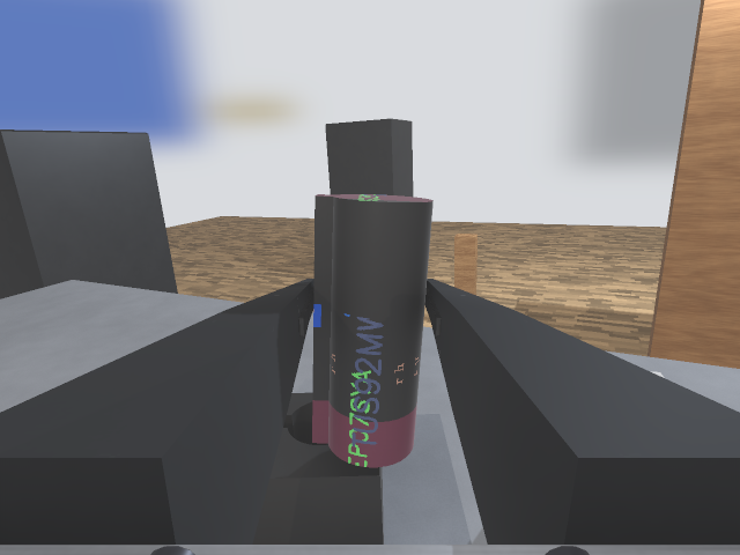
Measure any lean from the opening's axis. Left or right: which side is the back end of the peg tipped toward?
Right
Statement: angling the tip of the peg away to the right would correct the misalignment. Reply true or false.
true
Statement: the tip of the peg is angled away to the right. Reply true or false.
false
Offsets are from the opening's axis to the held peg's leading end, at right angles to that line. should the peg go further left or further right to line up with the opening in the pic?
further left
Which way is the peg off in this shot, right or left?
It's off to the right.
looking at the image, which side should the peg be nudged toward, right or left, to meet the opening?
left
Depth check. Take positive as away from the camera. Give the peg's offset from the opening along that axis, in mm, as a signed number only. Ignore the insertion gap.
-23.8
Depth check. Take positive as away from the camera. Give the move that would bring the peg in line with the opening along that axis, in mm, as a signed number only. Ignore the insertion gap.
+23.8
